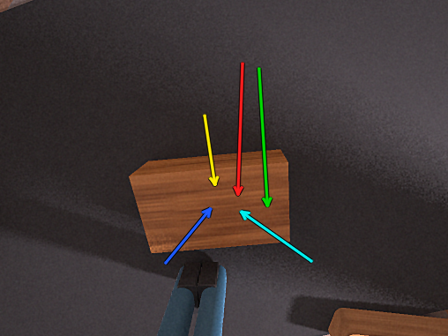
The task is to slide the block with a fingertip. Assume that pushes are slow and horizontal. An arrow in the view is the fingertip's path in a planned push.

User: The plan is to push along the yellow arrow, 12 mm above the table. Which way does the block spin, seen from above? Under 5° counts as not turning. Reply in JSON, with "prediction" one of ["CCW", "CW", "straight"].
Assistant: {"prediction": "straight"}

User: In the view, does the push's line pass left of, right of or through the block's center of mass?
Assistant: Through it

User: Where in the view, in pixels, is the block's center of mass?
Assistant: [217, 200]

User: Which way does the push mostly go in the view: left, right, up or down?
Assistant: down
